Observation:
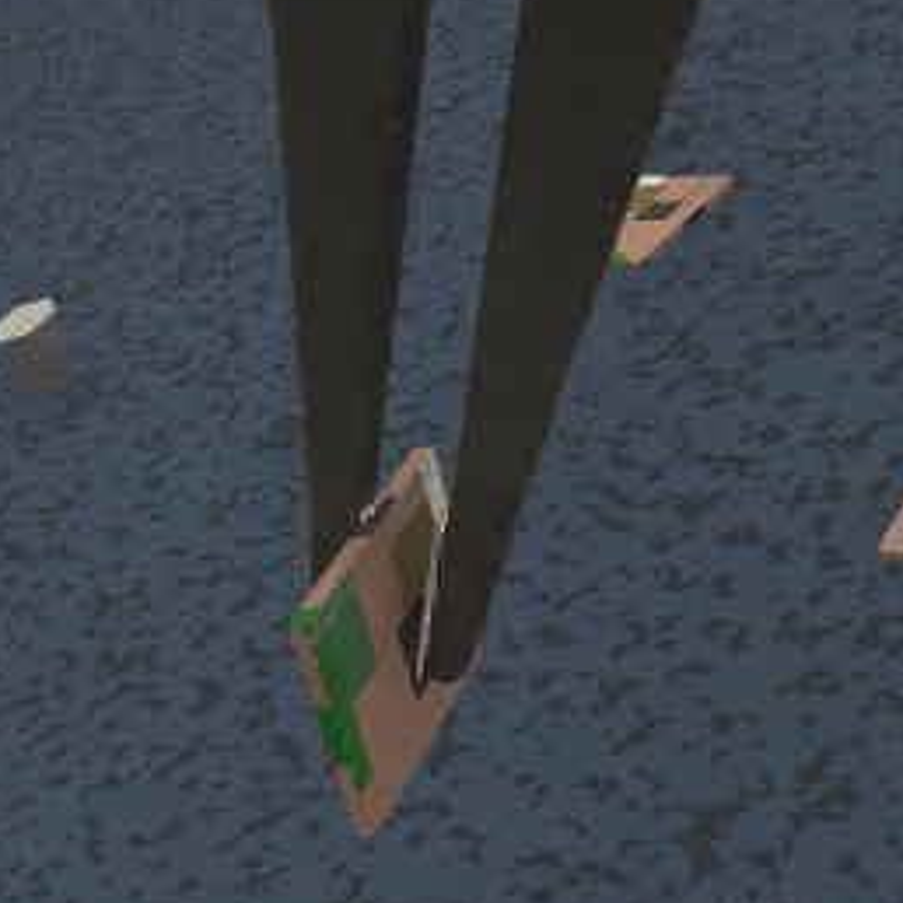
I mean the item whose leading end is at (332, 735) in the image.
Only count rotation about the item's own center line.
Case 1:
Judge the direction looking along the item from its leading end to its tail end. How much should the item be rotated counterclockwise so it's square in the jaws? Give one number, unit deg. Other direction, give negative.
-18.8

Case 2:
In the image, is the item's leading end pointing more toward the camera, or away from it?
toward

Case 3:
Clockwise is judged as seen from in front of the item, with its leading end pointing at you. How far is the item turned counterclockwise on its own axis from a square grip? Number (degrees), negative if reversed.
18.8

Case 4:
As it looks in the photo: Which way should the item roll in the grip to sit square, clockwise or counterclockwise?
clockwise
